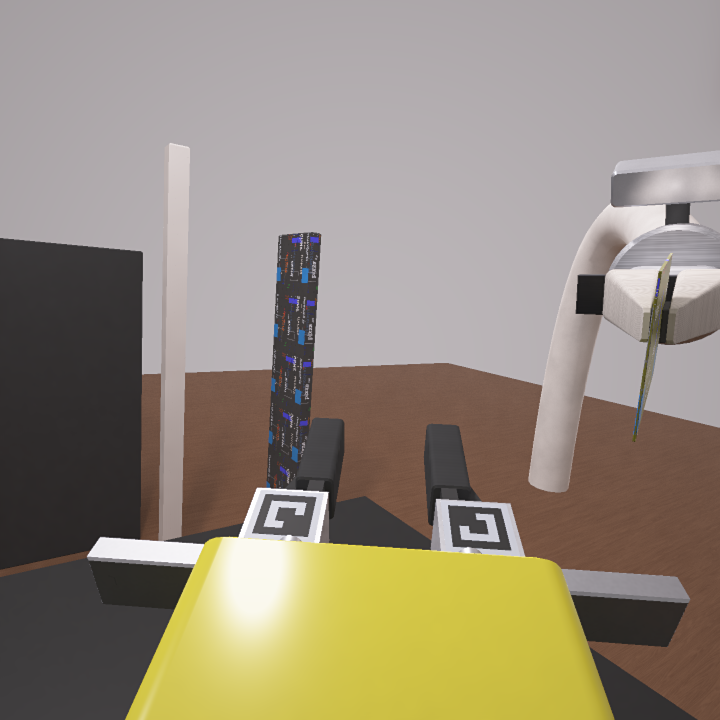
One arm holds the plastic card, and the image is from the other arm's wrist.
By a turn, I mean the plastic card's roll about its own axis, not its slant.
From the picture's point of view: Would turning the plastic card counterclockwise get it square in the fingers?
yes
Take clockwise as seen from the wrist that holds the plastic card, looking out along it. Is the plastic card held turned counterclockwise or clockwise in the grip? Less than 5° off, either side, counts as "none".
none
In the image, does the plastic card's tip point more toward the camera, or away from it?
toward
